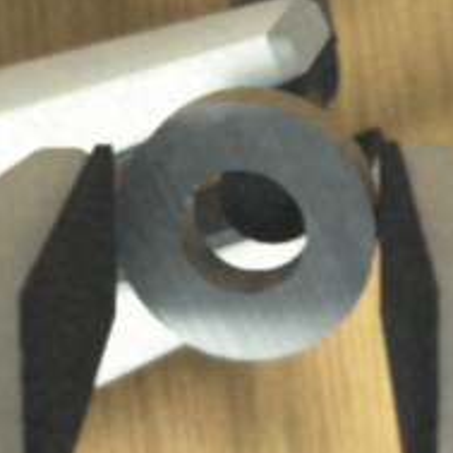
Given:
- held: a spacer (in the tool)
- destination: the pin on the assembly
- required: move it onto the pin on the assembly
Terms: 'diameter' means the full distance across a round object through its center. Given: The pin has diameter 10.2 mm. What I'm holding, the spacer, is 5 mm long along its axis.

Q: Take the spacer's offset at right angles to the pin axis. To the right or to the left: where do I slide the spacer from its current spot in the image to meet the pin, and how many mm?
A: To the right, 1.7 mm
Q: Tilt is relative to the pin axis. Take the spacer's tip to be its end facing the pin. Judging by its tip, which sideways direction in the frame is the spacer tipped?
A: Right
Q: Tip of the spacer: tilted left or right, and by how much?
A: Right by 8.9°
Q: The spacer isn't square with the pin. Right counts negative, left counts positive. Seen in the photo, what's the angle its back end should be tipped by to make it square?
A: -8.9°
